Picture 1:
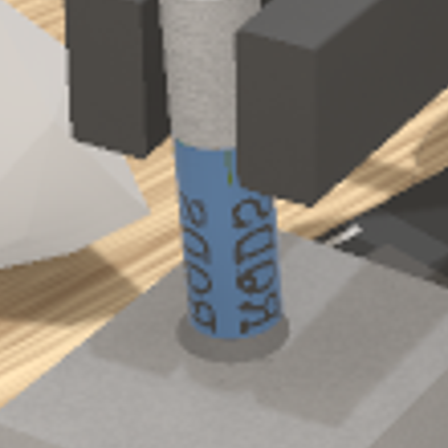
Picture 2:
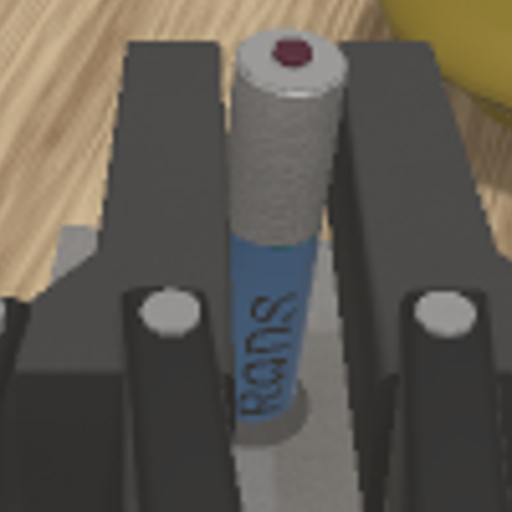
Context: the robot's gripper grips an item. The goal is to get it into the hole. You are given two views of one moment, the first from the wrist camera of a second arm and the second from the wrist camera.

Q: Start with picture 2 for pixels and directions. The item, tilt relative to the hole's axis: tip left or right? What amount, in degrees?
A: left, 3.7 degrees
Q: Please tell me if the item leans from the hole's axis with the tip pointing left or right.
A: left
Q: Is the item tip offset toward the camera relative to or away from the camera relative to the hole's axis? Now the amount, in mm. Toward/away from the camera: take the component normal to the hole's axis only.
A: away, 0.1 mm
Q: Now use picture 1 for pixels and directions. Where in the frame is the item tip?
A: (236, 315)
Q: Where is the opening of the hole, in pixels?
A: (233, 330)
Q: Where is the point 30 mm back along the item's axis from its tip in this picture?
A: (217, 86)
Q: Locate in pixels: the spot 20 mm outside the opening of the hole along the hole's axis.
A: (230, 184)
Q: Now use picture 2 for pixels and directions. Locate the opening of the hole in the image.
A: (250, 403)
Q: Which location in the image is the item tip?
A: (246, 387)
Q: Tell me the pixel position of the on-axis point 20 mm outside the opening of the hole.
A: (257, 265)
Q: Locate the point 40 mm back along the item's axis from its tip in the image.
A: (286, 92)
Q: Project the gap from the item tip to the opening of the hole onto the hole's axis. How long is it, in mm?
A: 2.3 mm
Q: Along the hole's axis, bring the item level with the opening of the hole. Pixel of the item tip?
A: (246, 402)
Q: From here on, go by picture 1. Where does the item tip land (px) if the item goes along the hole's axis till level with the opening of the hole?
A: (236, 332)
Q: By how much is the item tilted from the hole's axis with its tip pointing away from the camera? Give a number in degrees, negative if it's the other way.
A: -2.3
